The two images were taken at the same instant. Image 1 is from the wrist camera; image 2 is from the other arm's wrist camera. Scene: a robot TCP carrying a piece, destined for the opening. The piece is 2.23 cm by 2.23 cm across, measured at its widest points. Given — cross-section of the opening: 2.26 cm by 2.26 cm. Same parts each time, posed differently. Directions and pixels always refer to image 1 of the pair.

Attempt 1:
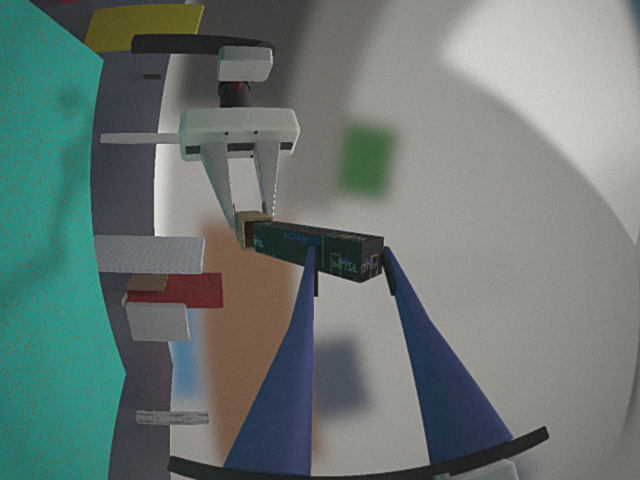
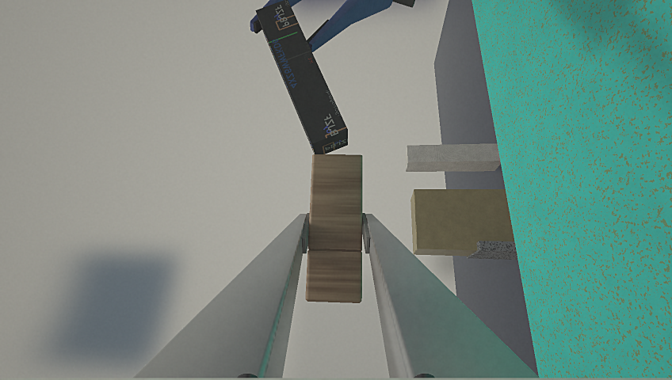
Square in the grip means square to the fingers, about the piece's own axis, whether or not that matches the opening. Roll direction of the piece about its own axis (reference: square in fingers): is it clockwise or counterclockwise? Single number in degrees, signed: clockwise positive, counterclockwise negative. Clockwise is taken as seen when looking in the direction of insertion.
+0.2

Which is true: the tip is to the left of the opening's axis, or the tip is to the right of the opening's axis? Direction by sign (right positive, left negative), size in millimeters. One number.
+5

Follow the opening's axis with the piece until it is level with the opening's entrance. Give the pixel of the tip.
(262, 233)

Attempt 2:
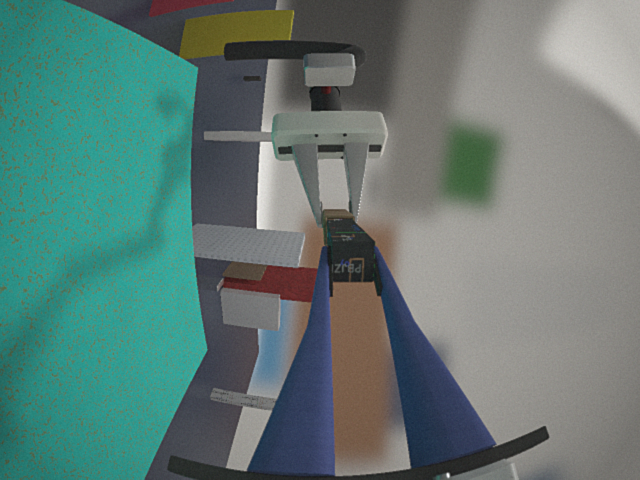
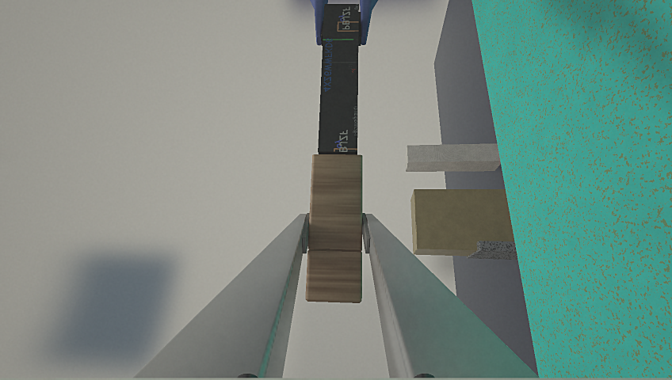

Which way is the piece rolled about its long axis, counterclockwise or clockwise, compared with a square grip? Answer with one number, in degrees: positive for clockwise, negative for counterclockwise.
0.0

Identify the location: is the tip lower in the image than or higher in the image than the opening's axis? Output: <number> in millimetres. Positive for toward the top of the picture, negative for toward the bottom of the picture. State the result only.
0

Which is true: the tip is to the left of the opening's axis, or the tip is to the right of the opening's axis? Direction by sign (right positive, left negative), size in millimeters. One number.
0

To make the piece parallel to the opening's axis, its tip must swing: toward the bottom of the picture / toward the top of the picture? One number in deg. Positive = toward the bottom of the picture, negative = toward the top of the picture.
0.0

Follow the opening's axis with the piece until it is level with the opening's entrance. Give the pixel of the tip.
(339, 230)

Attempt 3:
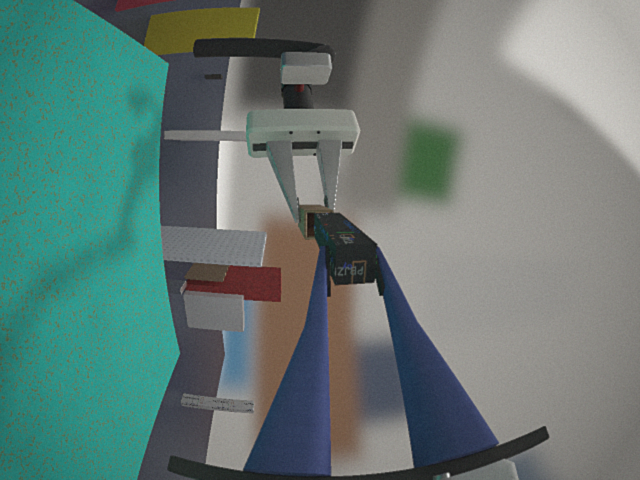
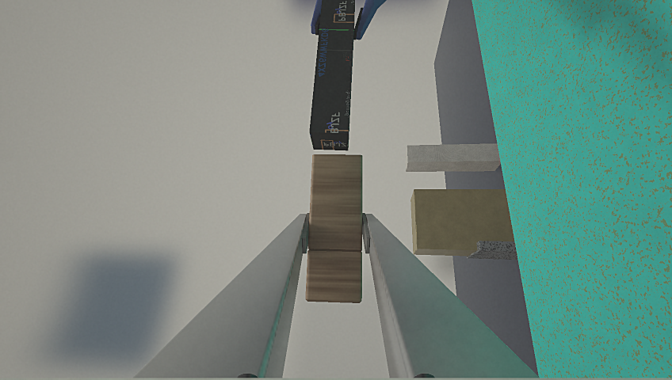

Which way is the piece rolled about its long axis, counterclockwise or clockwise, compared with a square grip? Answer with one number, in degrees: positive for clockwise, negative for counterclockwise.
+0.6

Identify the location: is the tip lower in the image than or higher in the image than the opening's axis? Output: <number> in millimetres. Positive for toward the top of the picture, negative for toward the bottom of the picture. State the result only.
+2

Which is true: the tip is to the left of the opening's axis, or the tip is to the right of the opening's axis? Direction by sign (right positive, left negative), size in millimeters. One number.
+5

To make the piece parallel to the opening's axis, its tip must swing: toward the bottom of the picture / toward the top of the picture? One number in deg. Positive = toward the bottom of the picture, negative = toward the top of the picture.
+3.9

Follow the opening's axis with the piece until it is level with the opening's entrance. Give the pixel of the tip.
(324, 222)

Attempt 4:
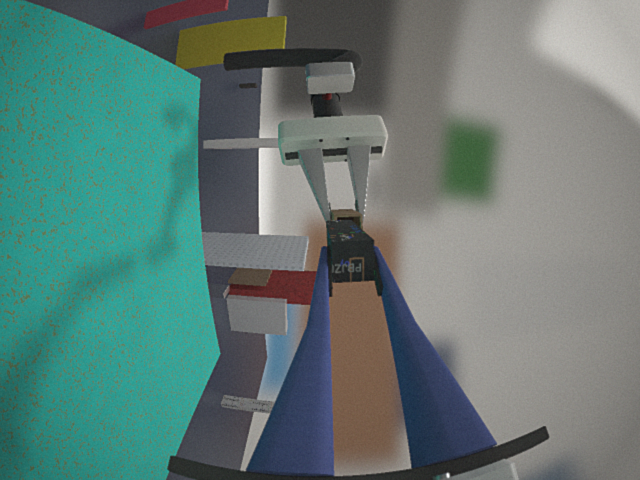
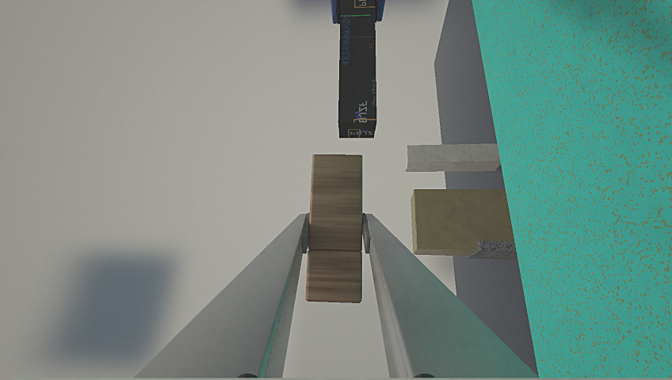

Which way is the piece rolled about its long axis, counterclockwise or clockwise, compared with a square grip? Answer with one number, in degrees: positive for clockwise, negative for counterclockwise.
-2.5

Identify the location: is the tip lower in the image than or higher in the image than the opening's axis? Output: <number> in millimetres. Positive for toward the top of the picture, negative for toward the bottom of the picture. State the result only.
-1

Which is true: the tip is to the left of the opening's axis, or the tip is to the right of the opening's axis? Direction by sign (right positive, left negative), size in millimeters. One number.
-11

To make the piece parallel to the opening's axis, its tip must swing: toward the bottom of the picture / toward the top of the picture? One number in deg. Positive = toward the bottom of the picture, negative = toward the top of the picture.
-0.1

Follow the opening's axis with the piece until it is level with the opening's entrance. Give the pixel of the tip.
(337, 229)

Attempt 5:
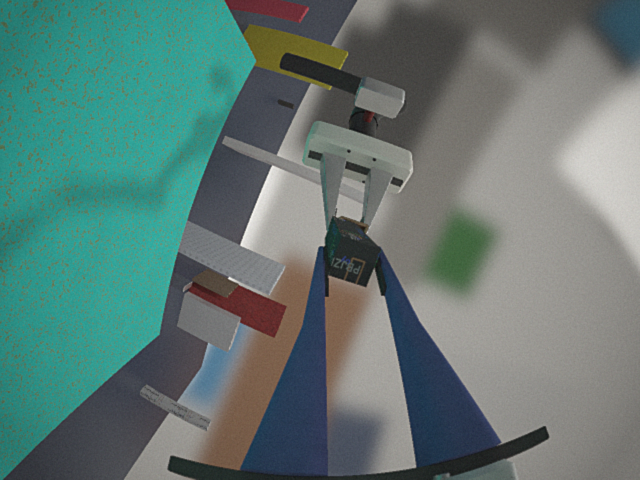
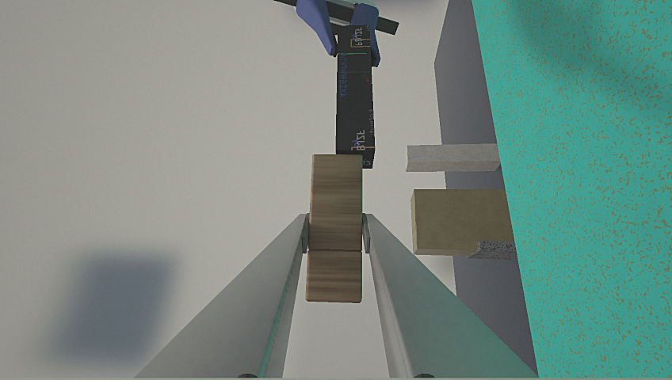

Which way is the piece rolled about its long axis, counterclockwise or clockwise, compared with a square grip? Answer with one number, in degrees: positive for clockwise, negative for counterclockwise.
+18.9

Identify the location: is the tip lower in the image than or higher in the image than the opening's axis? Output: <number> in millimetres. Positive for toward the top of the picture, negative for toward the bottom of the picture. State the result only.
+3

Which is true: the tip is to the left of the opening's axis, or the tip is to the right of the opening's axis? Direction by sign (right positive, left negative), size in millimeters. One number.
-10

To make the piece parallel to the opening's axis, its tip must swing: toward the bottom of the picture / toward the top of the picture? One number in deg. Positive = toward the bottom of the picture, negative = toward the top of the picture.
+9.5

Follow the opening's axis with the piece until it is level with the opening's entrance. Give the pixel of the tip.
(339, 231)

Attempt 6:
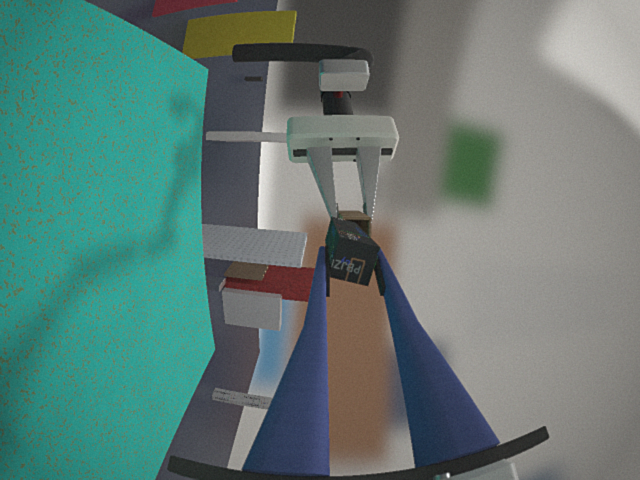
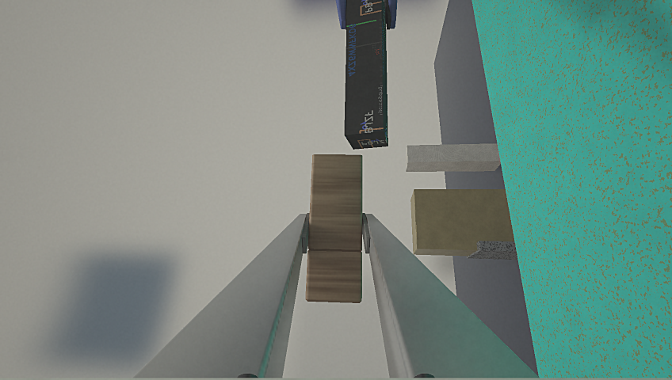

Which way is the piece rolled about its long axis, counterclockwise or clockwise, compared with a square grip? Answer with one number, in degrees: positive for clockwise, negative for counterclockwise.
+14.6

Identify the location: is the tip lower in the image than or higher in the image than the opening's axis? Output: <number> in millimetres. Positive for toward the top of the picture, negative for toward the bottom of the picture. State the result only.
+2

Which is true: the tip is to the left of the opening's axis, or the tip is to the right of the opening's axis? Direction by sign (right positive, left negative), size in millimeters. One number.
-17

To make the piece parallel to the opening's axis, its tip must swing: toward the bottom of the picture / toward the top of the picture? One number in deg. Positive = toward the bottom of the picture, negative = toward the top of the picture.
0.0

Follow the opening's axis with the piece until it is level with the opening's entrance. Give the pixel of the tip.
(339, 229)
